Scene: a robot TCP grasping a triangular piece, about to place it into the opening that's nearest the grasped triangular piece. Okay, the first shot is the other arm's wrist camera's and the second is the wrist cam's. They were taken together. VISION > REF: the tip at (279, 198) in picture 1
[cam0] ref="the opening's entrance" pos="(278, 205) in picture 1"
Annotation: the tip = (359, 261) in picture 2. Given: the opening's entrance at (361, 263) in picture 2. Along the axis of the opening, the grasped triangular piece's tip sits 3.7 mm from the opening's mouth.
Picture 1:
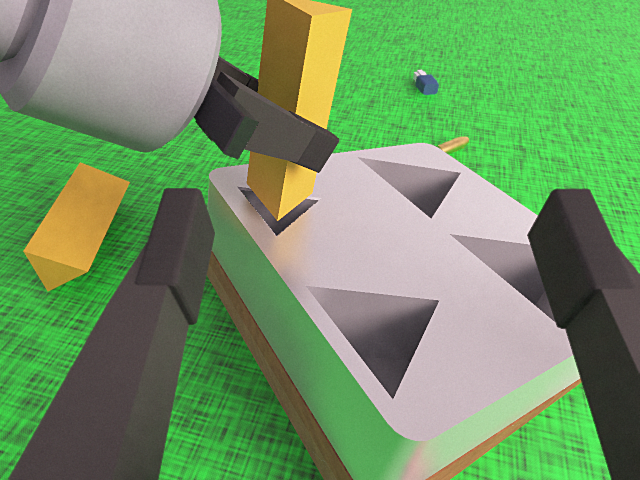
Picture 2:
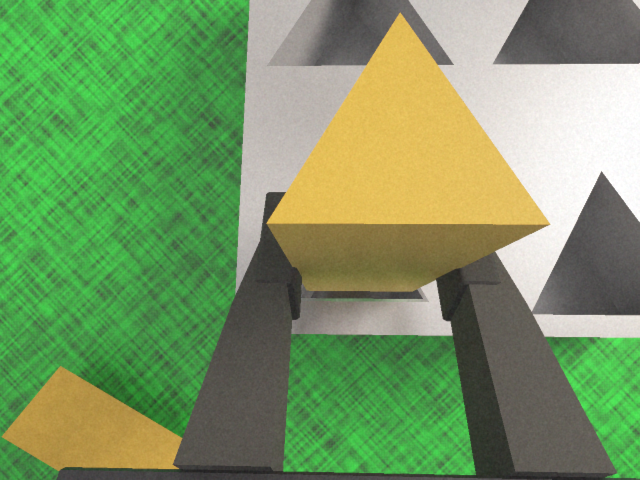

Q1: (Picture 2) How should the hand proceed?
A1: It's lined up and straight, so push it straight in.
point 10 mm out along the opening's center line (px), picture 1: (281, 188)
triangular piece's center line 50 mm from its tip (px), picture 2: (374, 223)
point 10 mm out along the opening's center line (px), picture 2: (363, 258)
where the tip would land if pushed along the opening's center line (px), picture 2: (358, 262)
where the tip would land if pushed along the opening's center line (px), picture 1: (278, 204)
